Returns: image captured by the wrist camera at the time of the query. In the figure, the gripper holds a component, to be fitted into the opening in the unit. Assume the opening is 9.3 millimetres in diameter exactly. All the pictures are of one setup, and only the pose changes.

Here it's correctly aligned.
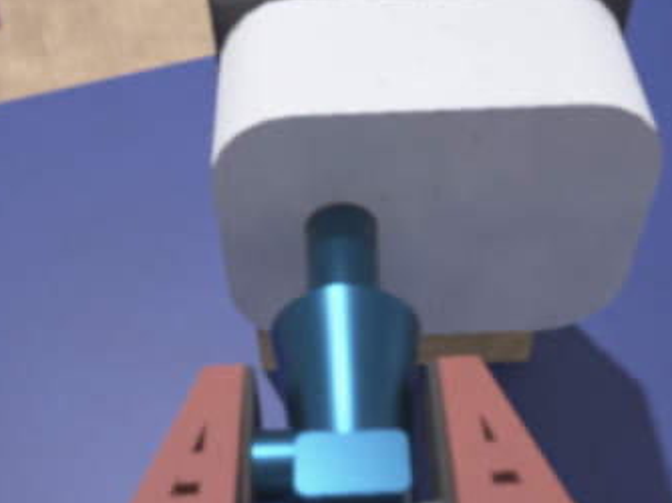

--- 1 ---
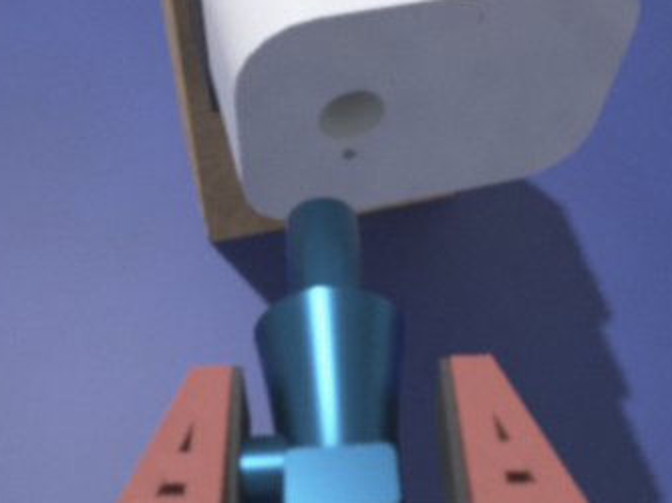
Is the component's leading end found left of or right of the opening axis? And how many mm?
left, 7.7 mm

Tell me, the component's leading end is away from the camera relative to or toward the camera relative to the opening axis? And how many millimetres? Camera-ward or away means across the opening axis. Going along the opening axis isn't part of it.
toward, 1.8 mm
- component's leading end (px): [321, 220]
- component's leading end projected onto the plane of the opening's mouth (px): [293, 126]
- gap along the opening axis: 15.3 mm

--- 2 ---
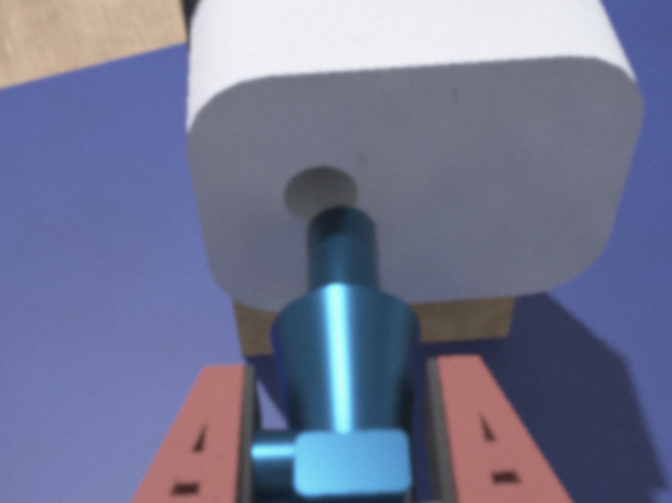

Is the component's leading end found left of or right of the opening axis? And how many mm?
right, 2.1 mm

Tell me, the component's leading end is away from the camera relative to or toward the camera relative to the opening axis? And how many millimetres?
away, 4.2 mm
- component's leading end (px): [341, 230]
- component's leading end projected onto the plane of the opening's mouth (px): [340, 218]
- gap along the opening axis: 2.2 mm
